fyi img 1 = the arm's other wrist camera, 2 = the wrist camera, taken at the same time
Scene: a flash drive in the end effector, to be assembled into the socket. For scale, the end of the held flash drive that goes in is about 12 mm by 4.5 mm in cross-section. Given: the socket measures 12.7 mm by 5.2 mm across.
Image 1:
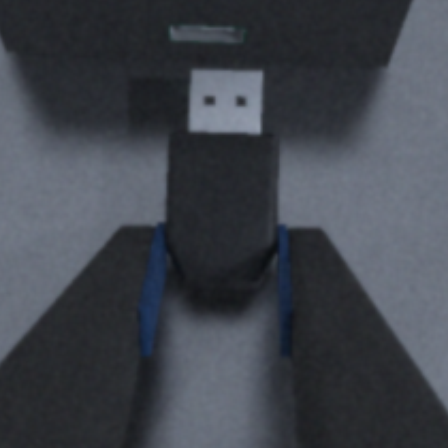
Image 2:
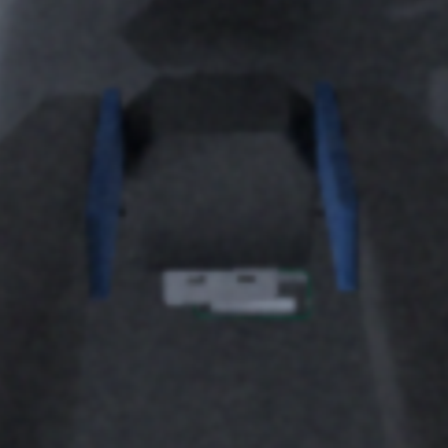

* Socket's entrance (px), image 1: (207, 34)
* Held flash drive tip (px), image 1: (226, 74)
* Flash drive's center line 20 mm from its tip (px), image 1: (223, 186)
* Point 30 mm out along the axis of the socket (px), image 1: (202, 195)
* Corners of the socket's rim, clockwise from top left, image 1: (170, 25), (243, 28), (242, 42), (171, 39)
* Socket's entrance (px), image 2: (252, 294)
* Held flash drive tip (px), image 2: (220, 285)
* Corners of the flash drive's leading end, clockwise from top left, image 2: (165, 268), (274, 265), (276, 302), (165, 305)
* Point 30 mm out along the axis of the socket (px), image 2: (254, 173)
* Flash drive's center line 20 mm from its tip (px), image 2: (220, 193)
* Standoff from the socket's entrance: 9.1 mm
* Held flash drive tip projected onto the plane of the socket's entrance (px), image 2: (221, 317)
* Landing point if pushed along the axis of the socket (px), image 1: (227, 26)

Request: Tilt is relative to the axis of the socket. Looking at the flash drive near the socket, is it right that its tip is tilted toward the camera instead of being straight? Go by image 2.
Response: Yes

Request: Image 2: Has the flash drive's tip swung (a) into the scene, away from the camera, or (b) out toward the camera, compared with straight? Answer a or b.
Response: b

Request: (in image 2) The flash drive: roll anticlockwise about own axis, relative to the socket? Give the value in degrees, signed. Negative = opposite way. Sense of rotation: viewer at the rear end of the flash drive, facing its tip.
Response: 2.3

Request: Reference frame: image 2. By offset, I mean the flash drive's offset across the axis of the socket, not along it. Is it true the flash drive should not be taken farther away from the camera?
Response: No

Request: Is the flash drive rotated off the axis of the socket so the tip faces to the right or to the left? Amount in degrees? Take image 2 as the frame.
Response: 0.3 degrees left
